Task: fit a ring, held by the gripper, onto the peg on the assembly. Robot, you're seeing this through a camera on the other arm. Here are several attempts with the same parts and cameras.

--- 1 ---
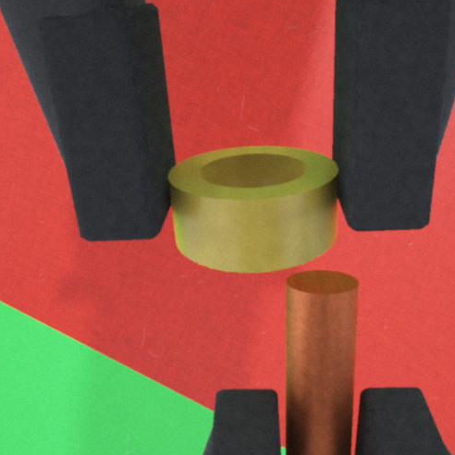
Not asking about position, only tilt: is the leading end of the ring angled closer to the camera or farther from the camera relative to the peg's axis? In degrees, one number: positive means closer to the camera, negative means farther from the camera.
-10
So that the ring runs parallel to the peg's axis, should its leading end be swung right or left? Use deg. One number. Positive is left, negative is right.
1
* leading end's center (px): [256, 235]
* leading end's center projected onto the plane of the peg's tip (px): [256, 281]

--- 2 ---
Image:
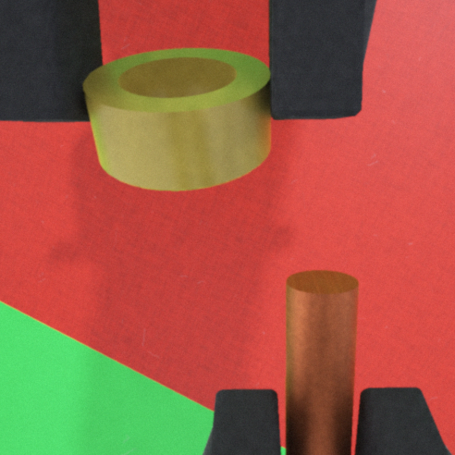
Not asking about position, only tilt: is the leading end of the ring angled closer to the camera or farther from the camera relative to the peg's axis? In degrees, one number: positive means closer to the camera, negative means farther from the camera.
-21
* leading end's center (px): [186, 148]
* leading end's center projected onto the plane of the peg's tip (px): [192, 284]

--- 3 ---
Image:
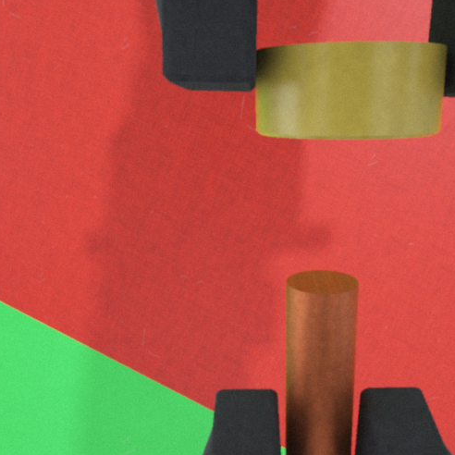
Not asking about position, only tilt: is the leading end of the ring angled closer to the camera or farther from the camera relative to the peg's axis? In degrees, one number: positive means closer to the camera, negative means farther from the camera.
0
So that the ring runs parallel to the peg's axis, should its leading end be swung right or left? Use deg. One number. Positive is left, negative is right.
0
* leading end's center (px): [345, 132]
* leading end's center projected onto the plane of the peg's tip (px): [340, 291]

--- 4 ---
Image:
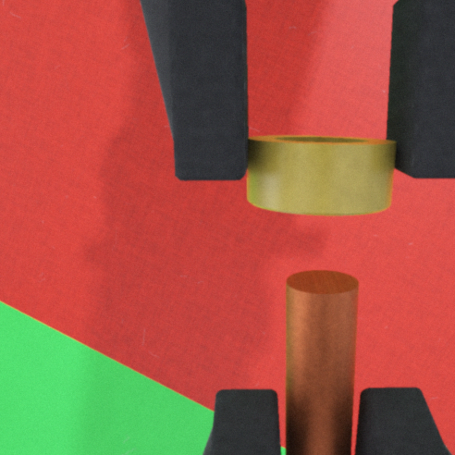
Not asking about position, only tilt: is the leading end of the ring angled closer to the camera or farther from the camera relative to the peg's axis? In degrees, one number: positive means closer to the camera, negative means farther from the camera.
1
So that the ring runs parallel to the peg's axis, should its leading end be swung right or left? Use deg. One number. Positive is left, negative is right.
-2
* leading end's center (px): [317, 202]
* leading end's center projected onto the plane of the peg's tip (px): [316, 259]

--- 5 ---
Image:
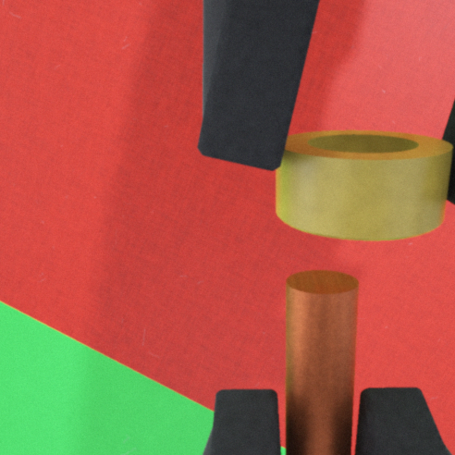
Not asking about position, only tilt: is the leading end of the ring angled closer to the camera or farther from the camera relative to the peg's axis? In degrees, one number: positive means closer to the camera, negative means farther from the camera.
-5
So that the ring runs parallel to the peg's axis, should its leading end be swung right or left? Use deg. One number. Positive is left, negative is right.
-1
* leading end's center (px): [357, 213]
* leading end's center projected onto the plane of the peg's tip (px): [354, 282]

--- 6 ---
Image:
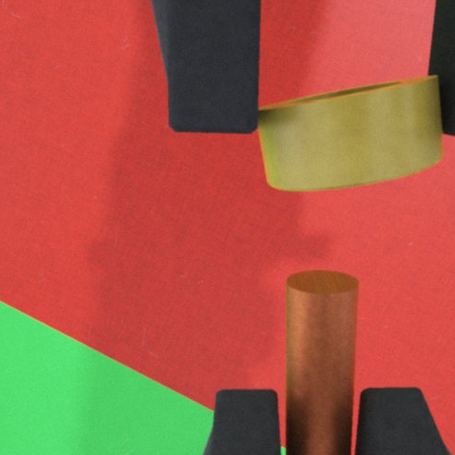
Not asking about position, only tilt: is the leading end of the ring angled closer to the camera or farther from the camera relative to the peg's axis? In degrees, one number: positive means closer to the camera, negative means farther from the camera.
-2
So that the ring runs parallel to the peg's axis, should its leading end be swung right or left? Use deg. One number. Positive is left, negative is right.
10
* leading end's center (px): [353, 169]
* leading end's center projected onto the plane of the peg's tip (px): [348, 288]
